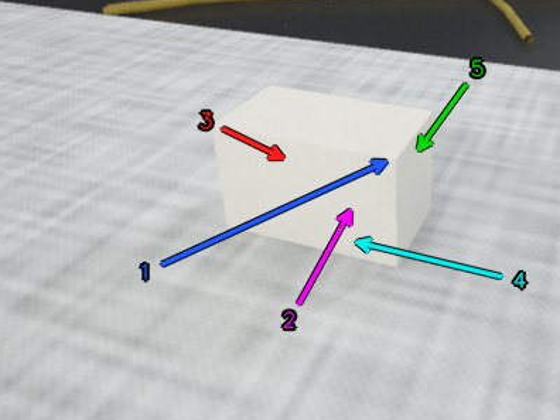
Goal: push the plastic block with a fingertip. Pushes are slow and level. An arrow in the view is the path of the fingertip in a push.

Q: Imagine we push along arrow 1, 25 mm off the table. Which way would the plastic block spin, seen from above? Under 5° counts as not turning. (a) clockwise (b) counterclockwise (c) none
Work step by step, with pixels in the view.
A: The push goes from (162, 264) to (384, 162).
In the view, it goes mostly right.
The center of mass is at (328, 169). Projected to the push's height, it's at (326, 135).
The push's line passes below the center of mass.
Pushing right, below the center of mass, turns it counterclockwise.
Answer: b
